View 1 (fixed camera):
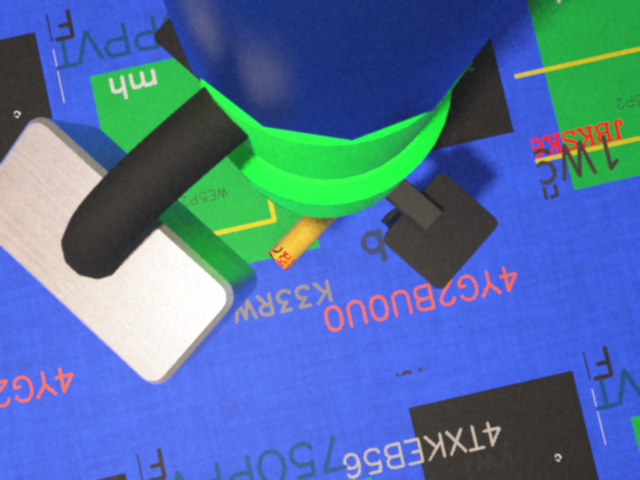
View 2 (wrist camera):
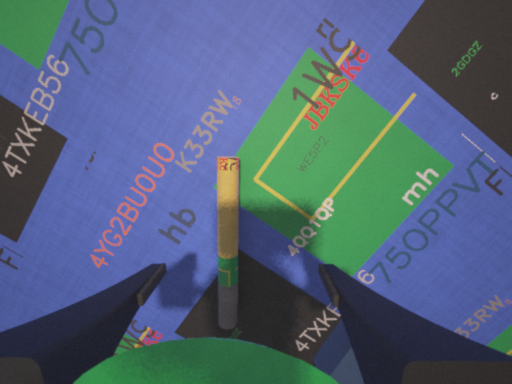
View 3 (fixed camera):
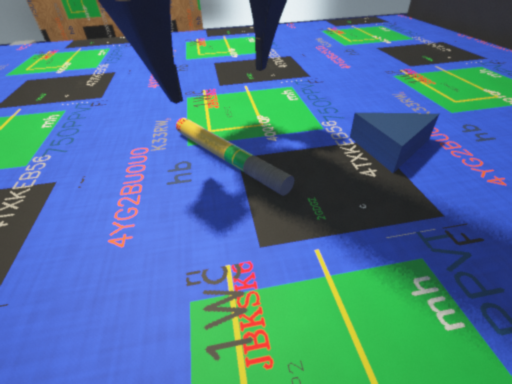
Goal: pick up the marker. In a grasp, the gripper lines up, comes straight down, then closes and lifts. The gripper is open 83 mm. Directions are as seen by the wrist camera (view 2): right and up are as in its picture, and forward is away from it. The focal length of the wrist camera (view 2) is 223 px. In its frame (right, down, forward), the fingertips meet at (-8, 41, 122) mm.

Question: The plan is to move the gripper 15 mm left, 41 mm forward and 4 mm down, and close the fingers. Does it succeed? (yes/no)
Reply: no
